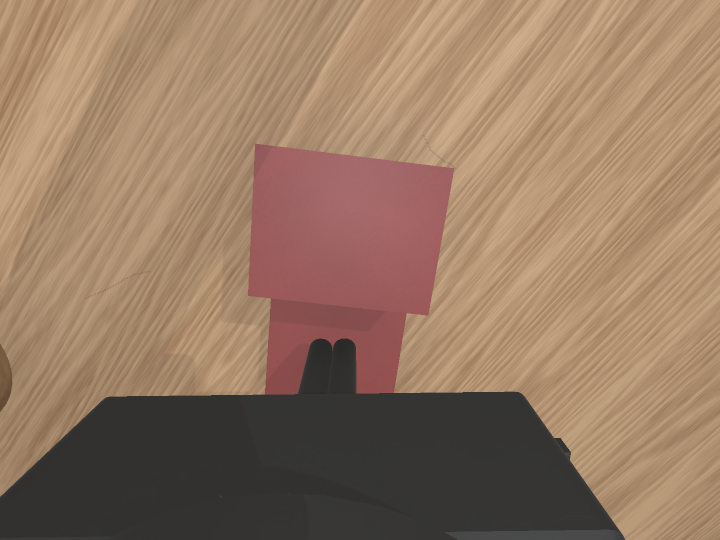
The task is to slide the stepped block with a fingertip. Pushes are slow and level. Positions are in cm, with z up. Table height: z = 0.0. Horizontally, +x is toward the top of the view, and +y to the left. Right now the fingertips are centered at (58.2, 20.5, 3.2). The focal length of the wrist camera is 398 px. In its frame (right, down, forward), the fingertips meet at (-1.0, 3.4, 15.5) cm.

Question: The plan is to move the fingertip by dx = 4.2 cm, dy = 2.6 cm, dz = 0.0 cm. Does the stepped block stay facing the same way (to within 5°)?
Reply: No

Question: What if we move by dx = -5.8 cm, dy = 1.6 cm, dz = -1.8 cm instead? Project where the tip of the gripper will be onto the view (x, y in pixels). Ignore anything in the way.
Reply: (303, 451)
